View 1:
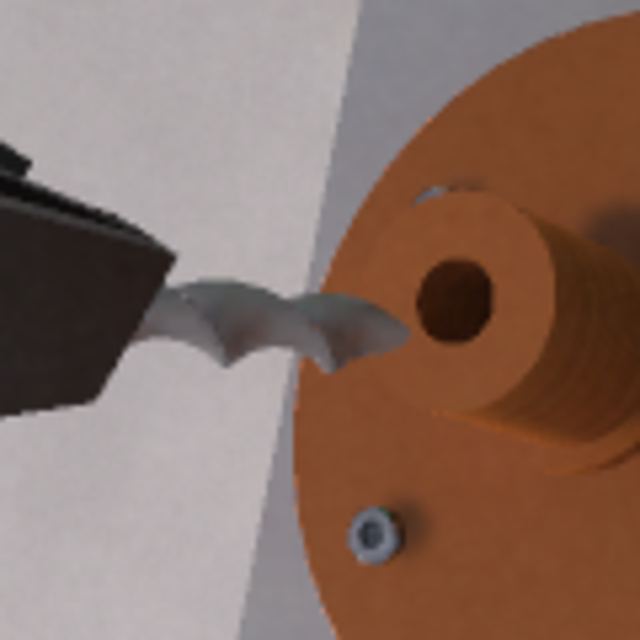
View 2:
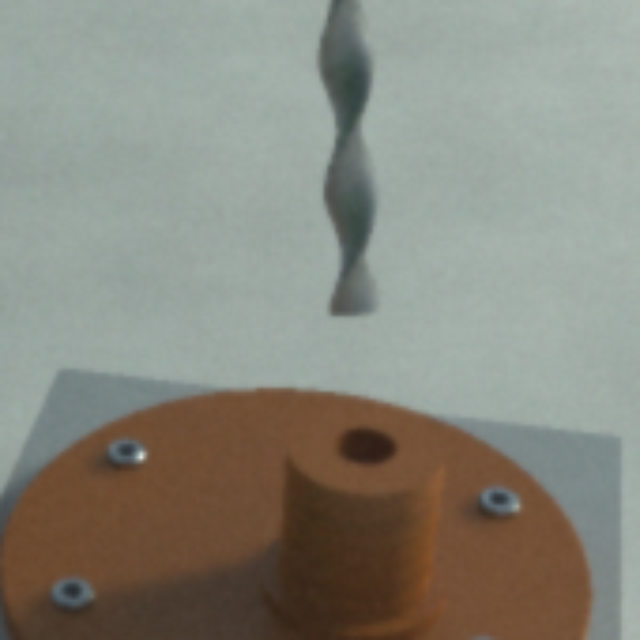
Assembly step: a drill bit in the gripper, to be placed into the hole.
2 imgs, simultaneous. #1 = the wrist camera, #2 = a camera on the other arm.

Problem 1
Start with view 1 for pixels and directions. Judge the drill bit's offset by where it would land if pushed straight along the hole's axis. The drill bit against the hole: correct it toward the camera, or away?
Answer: away
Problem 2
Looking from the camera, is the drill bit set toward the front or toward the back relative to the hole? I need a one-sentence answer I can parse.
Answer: It is set toward the front.
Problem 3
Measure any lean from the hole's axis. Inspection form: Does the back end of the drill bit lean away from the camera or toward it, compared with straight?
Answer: The back end leans 8° toward the camera.
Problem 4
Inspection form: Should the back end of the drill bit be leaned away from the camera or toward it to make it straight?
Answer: The back end should be leaned 8° away from the camera.
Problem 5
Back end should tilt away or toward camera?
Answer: away
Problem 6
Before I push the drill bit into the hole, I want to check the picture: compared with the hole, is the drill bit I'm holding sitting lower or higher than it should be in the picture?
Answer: lower
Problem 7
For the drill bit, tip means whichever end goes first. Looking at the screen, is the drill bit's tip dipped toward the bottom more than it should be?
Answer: No
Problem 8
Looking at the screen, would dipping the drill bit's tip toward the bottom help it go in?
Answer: Yes
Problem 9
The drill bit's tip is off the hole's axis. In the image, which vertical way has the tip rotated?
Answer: Up
